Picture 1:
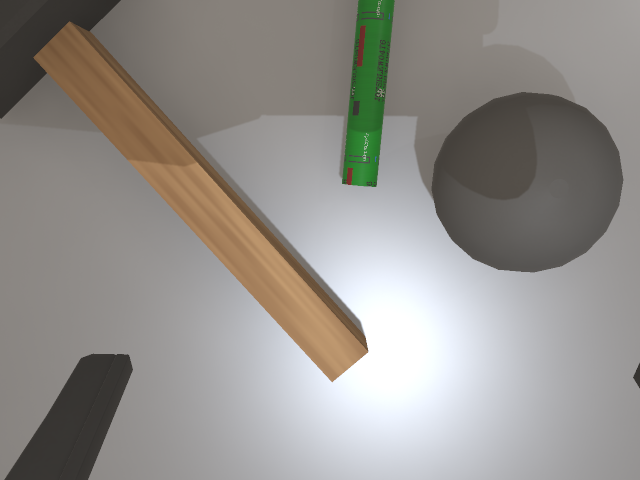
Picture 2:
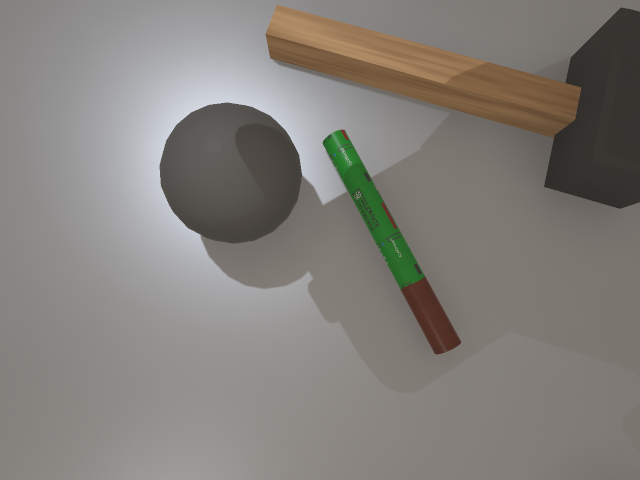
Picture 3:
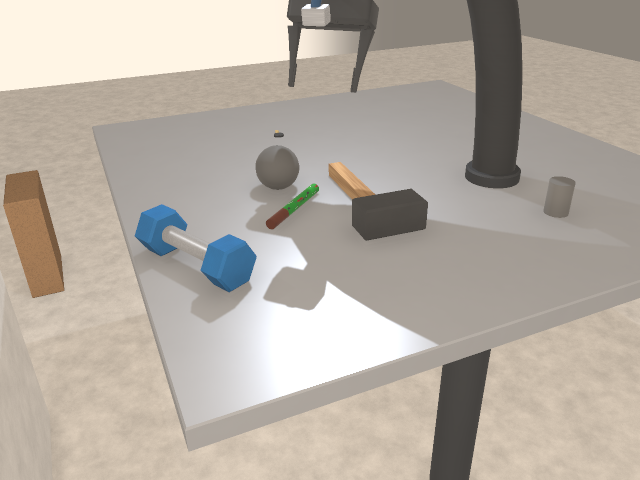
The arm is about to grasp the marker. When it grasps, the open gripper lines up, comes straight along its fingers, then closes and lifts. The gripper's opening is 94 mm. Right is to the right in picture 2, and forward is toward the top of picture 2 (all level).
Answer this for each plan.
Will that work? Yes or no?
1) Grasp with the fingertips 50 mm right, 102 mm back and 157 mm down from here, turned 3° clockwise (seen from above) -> Yes
